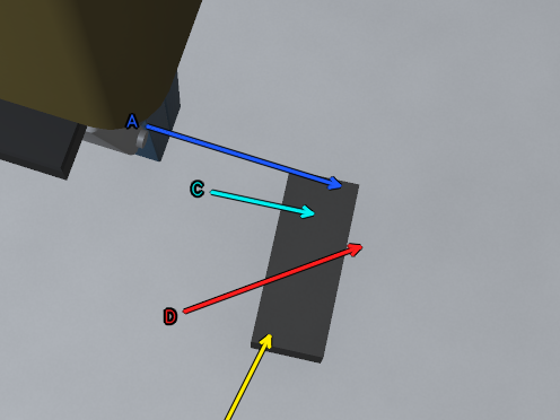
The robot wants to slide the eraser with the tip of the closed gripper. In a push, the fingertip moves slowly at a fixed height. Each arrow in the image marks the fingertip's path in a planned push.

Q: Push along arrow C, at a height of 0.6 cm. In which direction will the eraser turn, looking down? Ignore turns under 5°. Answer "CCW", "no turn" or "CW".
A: CW

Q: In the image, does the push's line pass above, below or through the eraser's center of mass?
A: Above it

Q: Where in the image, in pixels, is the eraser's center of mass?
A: [304, 266]

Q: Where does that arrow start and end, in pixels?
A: From [212, 192] to [312, 213]
